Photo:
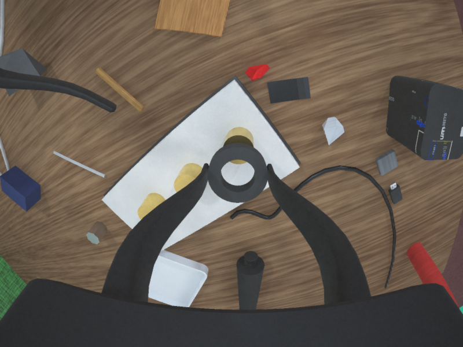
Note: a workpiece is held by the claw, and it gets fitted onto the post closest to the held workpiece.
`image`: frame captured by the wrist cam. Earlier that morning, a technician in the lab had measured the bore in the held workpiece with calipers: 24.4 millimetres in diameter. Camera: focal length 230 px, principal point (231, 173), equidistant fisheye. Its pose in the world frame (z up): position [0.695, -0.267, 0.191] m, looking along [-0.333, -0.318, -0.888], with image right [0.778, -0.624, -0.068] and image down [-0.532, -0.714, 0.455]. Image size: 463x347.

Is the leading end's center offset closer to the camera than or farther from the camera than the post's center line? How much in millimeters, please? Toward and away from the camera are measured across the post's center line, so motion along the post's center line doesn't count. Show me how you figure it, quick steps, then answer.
Leading end at (237, 170), post at (238, 150)
Gap along the axis ≈ 4.2 mm
Pushed straight on, it lands at (238, 167)
Its miss has a component of 17.8 px farther from the camera
Scale that way ≈ 1.25 px/mm
Offset = 17.8 / 1.25 = 14.2 mm
Final answer: Farther, 14.2 mm
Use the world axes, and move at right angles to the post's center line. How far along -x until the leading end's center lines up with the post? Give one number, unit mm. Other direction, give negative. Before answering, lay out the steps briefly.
Move right ≈ -1.1 mm, along [0.73, -0.69, 0.00]
Move farther from the camera ≈ -14.2 mm, along [-0.69, -0.73, 0.00]
x: -1.1 × 0.73 + -14.2 × -0.69 = 9.0 mm
Final answer: -9.0
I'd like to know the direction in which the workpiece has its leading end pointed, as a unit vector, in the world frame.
[-0.08, -0.04, -1.00]
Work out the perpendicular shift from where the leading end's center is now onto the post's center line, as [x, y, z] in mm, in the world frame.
[9.0, 11.1, 0.0]
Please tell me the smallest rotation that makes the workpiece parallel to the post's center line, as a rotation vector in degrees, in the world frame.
[2, -5, 0]
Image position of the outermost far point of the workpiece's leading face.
(235, 195)
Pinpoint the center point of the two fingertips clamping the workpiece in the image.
(237, 169)
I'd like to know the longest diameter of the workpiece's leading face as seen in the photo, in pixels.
57 px
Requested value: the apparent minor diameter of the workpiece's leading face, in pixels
53 px
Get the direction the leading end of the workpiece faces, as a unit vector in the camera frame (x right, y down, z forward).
[0.03, -0.39, 0.92]
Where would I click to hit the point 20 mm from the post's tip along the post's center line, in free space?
(237, 161)
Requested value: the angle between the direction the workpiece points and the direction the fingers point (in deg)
0°
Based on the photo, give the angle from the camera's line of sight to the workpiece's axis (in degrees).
22°
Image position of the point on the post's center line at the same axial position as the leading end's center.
(238, 152)
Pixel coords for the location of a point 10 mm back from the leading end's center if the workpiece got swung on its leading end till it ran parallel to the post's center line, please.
(237, 176)
